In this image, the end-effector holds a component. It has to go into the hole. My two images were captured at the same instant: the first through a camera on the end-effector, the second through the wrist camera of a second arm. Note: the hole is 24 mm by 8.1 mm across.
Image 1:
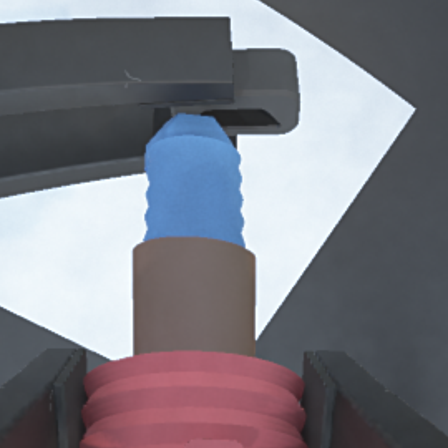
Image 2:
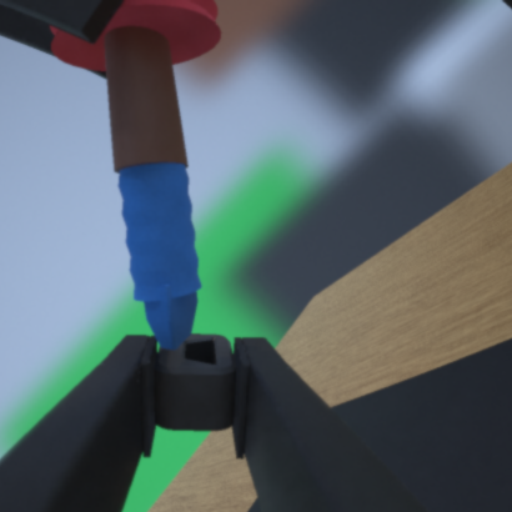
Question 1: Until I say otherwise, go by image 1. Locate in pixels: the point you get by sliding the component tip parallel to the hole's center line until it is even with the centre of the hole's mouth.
(194, 107)
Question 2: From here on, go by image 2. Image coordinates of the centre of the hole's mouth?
(200, 349)
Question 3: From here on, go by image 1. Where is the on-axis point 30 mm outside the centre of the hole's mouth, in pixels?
(237, 215)
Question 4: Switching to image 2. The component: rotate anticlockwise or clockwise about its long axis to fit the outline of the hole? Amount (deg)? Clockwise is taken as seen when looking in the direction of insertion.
14 deg anticlockwise
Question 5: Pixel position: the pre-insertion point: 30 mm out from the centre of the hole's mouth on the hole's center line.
(202, 235)
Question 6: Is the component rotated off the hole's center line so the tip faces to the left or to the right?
Right
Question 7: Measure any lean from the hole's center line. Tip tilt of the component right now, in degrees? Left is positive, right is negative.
-8°
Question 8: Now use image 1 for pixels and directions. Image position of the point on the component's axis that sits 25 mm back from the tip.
(194, 196)
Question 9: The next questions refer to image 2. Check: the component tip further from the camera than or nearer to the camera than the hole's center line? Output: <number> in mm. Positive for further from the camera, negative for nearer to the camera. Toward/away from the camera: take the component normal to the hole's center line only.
-10.0
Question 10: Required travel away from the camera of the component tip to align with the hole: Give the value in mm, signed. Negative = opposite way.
10.0
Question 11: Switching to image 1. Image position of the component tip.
(194, 121)
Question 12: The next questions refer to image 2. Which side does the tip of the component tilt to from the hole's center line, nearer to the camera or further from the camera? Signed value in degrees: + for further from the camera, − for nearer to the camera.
-1
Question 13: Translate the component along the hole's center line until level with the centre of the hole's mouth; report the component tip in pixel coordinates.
(174, 360)
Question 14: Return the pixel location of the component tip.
(175, 341)
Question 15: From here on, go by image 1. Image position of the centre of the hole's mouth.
(234, 119)
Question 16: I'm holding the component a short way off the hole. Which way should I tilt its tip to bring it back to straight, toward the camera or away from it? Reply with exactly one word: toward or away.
toward
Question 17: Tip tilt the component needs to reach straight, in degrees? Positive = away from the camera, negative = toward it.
-8°
